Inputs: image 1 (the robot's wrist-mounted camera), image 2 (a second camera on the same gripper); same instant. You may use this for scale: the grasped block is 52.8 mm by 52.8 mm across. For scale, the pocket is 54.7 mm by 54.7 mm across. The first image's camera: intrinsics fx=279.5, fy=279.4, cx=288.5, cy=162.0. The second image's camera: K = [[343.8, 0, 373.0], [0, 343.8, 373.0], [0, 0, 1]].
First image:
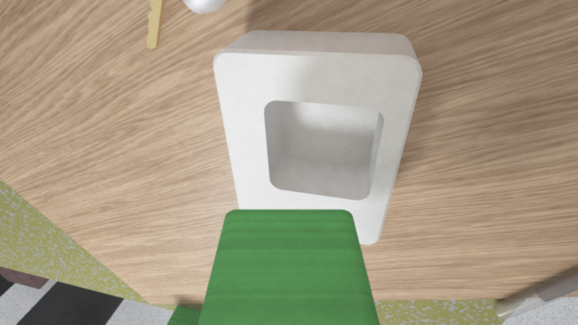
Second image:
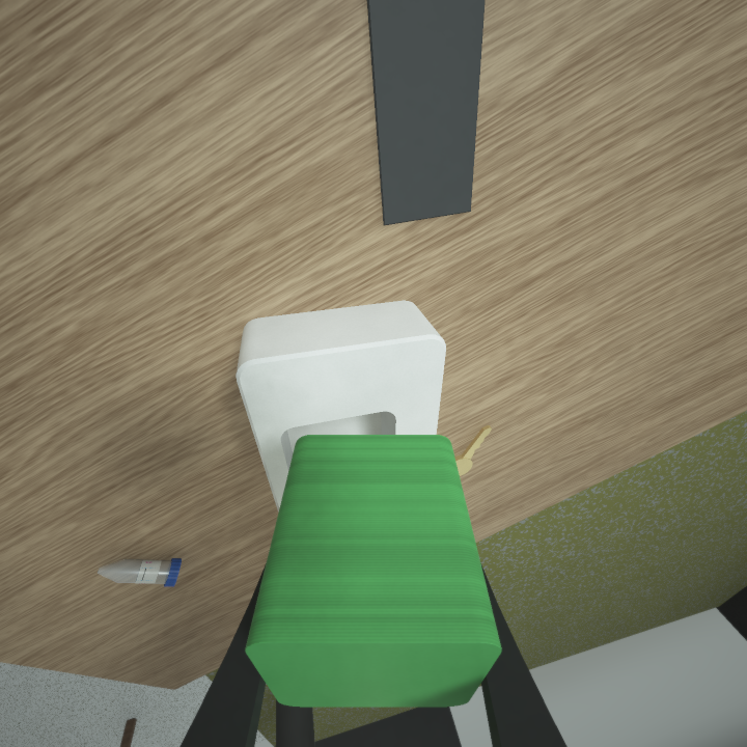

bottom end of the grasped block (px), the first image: (288, 250)
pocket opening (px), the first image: (319, 154)
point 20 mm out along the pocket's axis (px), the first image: (312, 180)
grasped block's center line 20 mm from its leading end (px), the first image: (288, 292)
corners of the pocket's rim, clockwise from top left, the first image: (262, 99), (386, 108), (368, 202), (270, 188)
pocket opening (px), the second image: (343, 459)
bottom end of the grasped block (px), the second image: (373, 484)
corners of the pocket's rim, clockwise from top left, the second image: (278, 430), (396, 409), (394, 482), (296, 503)
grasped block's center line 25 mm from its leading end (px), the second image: (373, 551)
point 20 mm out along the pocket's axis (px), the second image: (350, 492)
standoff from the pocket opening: 38.5 mm
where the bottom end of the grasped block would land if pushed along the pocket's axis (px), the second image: (354, 416)
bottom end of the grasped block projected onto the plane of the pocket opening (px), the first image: (304, 193)
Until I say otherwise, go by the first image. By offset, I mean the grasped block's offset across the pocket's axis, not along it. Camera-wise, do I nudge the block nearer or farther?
nearer
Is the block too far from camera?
Yes
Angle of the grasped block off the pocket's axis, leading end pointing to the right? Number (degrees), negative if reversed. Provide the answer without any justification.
-13
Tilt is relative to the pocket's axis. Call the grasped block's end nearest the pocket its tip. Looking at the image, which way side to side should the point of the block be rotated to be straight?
Right
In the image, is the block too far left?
Yes
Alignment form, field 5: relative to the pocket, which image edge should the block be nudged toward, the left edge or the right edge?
Right edge
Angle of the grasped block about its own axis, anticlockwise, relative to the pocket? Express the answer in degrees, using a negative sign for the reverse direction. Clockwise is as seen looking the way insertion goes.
-1
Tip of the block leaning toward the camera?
No
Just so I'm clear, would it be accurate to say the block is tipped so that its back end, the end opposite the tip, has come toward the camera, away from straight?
Yes
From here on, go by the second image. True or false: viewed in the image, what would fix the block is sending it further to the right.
False
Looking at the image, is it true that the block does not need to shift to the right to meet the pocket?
Yes
